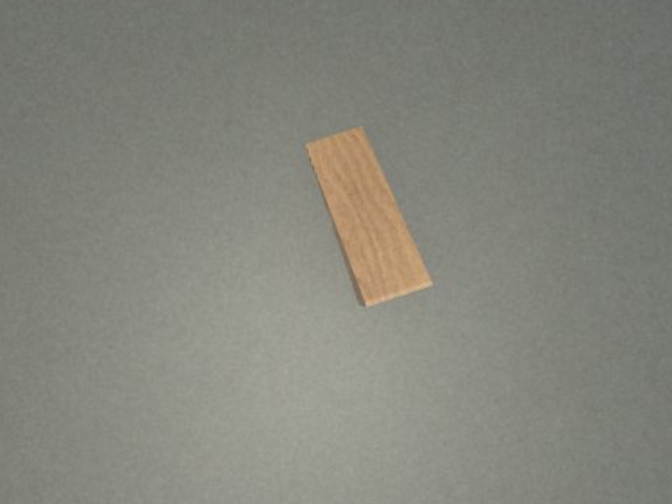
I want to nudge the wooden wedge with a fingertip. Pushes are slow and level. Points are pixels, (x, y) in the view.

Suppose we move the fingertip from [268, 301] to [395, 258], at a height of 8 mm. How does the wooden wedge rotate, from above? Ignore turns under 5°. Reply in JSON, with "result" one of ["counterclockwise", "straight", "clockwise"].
{"result": "counterclockwise"}
